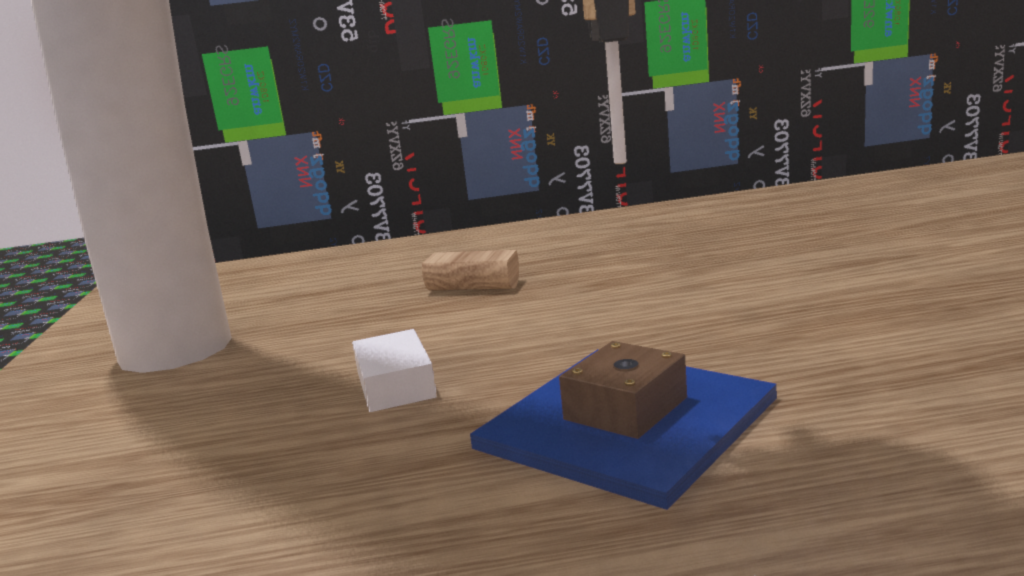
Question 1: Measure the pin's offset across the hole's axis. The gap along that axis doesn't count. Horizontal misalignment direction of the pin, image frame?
right

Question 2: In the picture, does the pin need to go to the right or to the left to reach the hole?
It needs to go to the left.

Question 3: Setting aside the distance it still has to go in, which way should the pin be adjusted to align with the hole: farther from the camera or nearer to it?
Farther

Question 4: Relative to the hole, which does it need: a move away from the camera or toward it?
away

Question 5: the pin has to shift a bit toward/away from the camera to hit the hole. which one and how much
away, 2.5 mm
